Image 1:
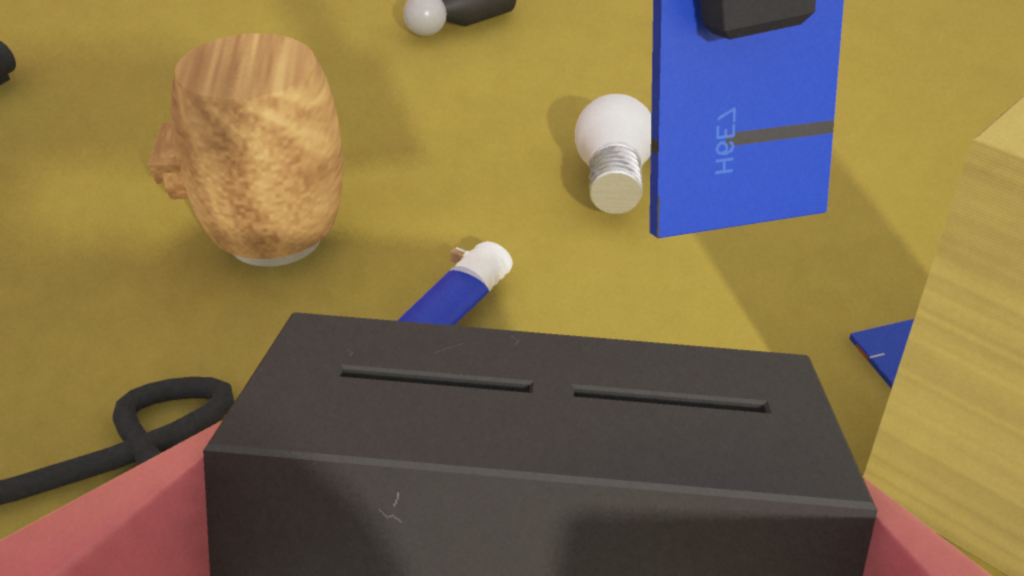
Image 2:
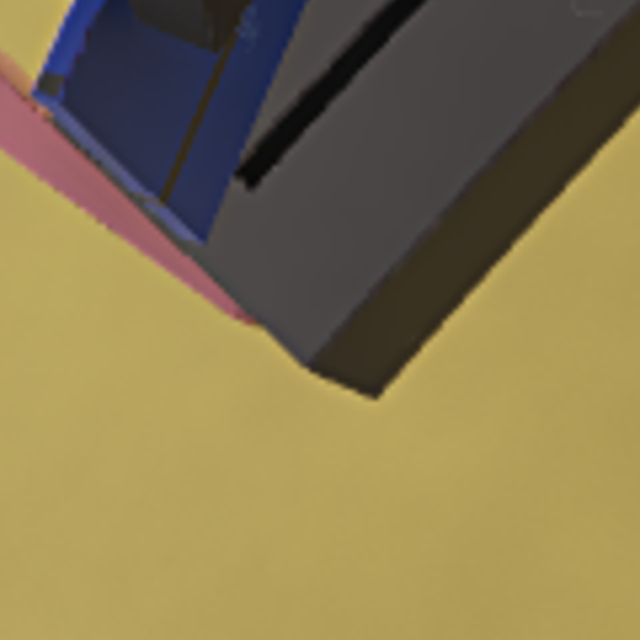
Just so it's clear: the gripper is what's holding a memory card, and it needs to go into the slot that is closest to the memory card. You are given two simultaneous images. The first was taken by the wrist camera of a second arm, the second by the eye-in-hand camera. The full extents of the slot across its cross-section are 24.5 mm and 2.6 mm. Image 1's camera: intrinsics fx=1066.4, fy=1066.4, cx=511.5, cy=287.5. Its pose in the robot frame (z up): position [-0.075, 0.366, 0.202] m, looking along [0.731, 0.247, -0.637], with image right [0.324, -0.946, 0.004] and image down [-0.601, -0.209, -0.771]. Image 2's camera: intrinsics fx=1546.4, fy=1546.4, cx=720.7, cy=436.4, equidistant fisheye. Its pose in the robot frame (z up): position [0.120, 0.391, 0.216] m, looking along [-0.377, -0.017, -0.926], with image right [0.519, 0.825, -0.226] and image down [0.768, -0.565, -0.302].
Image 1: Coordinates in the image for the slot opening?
(669, 398)

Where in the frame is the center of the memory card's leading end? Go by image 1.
(739, 223)

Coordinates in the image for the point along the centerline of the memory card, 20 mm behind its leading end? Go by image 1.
(747, 62)

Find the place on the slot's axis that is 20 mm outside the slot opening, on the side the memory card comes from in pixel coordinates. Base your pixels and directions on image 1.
(689, 252)

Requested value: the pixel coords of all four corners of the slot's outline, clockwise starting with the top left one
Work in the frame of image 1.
(574, 385), (764, 401), (767, 411), (574, 395)

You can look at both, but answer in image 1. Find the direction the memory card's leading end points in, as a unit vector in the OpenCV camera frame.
[0.03, 0.93, 0.37]

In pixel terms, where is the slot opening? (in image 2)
(330, 83)

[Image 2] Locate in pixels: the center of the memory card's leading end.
(250, 104)

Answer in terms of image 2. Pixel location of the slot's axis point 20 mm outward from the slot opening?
(266, 11)

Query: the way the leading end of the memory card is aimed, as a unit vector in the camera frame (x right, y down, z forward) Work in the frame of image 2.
[-0.04, 0.15, 0.99]

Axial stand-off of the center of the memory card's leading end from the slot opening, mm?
22 mm

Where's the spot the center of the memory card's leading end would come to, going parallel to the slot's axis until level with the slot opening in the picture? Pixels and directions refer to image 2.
(325, 172)

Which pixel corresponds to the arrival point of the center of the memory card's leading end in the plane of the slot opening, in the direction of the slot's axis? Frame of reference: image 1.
(715, 382)

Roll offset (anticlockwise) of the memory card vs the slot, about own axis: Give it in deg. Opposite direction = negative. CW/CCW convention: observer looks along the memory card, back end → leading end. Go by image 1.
+23.3

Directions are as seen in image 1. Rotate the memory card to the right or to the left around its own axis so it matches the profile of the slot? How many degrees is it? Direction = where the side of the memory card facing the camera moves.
left, 23.3°

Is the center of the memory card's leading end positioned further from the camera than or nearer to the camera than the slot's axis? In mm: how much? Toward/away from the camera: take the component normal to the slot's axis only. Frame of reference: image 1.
further, 7 mm

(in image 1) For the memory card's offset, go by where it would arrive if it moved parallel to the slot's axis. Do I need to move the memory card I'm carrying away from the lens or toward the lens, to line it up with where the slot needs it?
I need to move it toward the lens.
